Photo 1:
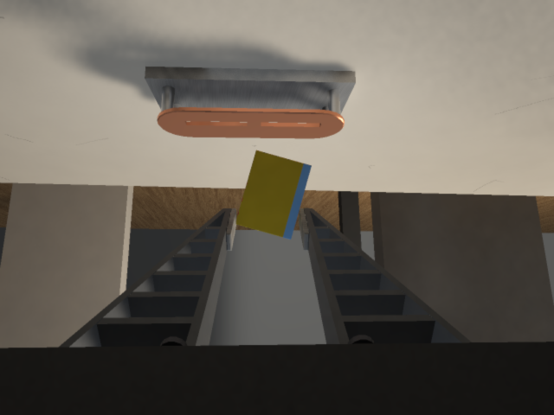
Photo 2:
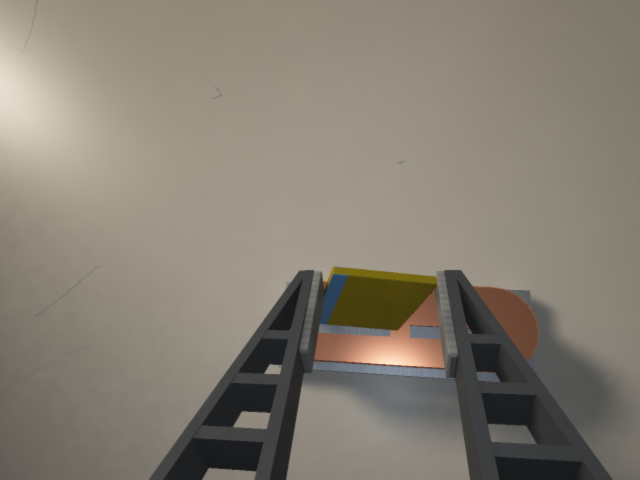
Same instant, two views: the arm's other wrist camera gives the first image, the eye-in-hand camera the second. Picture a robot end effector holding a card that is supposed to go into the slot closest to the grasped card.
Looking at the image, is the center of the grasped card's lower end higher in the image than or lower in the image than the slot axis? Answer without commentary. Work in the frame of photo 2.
lower

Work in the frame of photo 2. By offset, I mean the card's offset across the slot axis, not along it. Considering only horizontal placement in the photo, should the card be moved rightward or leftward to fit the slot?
It should be moved leftward.

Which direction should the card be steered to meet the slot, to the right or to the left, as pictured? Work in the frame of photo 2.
It should be steered to the left.

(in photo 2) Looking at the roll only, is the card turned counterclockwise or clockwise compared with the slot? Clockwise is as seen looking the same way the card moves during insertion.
counterclockwise

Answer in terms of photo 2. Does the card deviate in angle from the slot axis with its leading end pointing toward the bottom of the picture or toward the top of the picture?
down

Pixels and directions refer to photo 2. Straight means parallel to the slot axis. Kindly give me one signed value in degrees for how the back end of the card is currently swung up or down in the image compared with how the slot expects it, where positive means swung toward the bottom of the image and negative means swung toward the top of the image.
-11°

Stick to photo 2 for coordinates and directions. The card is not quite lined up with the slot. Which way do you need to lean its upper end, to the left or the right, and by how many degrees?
To the left, 17°
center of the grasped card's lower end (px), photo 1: (283, 158)
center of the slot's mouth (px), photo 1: (290, 124)
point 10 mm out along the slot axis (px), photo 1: (291, 146)
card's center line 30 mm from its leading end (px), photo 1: (264, 227)
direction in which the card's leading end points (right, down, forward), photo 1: [0.27, -0.96, 0.02]
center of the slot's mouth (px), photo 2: (349, 328)
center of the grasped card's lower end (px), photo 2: (356, 323)
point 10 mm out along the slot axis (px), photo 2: (346, 323)
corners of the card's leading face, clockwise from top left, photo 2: (314, 316), (397, 323), (397, 330), (314, 323)
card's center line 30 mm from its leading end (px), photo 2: (383, 279)
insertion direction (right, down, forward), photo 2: [0.15, 0.33, 0.93]
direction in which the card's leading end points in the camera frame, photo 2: [-0.14, 0.50, 0.85]
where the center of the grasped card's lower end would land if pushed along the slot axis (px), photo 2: (360, 330)
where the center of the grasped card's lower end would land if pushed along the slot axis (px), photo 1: (283, 123)

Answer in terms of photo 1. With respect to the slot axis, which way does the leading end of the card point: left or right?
right

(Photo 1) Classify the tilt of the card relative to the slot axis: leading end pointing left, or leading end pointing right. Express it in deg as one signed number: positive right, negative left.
17
